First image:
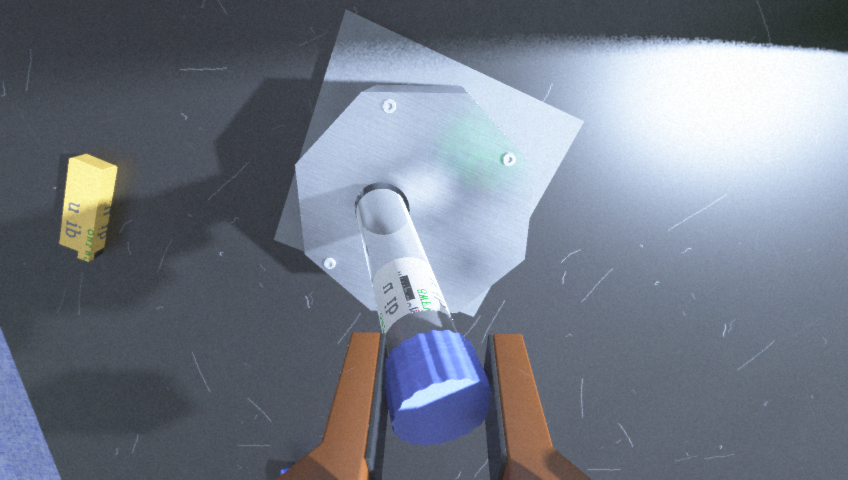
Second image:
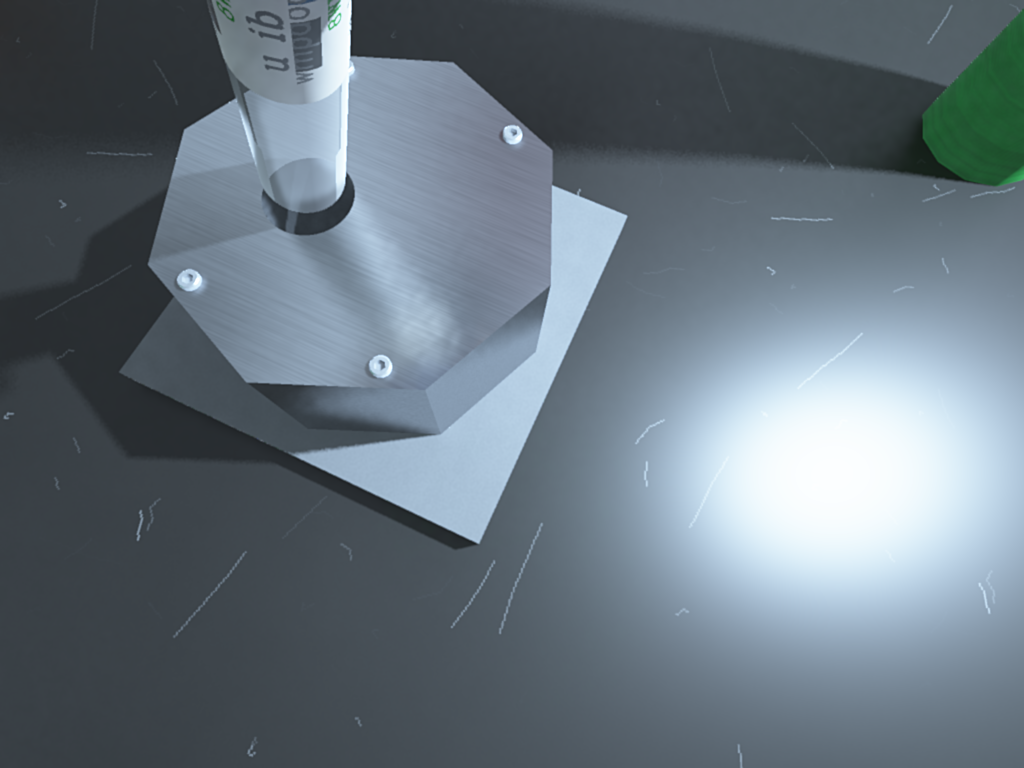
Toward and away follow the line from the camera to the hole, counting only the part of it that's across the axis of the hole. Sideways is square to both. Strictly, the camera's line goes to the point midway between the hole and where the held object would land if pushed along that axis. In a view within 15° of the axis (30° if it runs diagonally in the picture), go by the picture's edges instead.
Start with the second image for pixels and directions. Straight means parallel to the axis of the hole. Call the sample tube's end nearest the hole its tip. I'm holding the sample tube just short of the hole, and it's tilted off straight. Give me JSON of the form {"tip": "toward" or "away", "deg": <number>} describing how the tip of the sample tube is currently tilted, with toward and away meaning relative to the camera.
{"tip": "away", "deg": 18}
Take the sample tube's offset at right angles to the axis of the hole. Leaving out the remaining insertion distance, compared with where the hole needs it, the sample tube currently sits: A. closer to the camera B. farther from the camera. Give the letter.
B
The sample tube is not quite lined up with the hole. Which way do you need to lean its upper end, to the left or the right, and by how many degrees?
To the left, 8°
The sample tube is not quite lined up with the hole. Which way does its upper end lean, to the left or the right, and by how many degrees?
To the right, 8°
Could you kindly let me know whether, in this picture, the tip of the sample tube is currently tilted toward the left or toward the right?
The tip is tilted toward the left.
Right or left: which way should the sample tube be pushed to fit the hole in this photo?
It should be pushed to the left.
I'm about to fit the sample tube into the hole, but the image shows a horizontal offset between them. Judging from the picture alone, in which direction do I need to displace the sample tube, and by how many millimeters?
Left, 0.9 mm.
